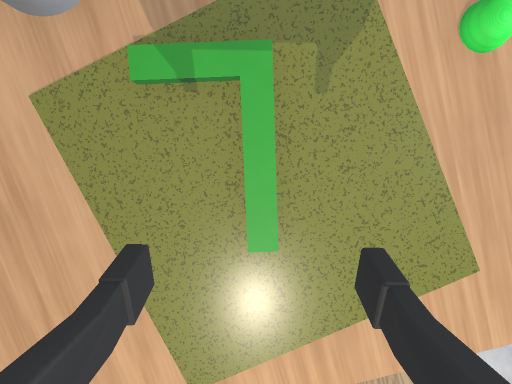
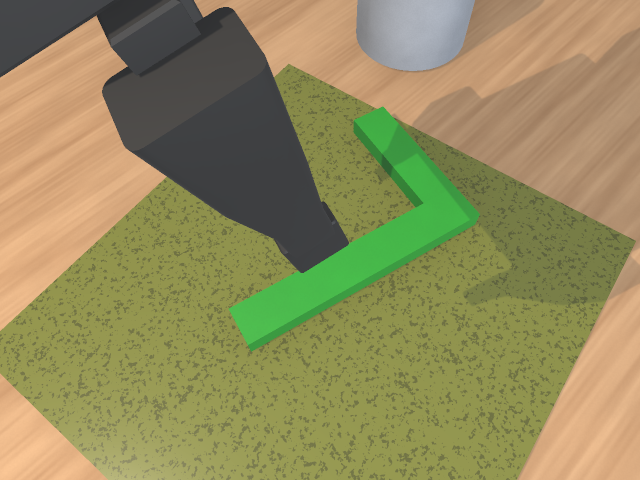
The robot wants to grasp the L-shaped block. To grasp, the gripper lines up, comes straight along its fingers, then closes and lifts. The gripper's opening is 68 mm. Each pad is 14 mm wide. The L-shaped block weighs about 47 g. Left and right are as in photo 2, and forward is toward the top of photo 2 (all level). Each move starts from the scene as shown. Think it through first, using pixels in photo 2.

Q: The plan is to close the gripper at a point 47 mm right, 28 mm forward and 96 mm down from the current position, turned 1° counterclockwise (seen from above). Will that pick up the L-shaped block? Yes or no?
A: Open fingertips: (347, 186) and (418, 284)
Their height above the table: 20 mm
Way in: clear.
Between the pads: nothing. They close 7 mm short of it.
Answer: No

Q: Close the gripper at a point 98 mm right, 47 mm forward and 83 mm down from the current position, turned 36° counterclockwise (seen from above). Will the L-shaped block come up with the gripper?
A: Open fingertips: (418, 162) and (547, 208)
Their height above the table: 33 mm
Way in: clear.
Between the pads: nothing. They close 21 mm short of it.
Answer: No.

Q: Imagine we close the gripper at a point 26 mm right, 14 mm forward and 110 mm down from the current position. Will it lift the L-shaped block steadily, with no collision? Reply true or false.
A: Open fingertips: (312, 220) and (374, 321)
Their height above the table: 6 mm
Way in: clear.
The fingers overlap it by 7 mm from their tips.
Width at the pads: 22 mm
Once gripped, the pads press on it head-on.
Weight: about 47 g
Center of mass: (374, 225)
The pads can hold that.
Answer: true

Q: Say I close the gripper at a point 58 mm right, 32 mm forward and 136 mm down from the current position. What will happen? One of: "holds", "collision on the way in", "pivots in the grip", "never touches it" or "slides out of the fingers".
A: Open fingertips: (365, 216) and (426, 306)
Their height above the table: -20 mm
Way in: a finger hits the table at (412, 306).
Answer: collision on the way in
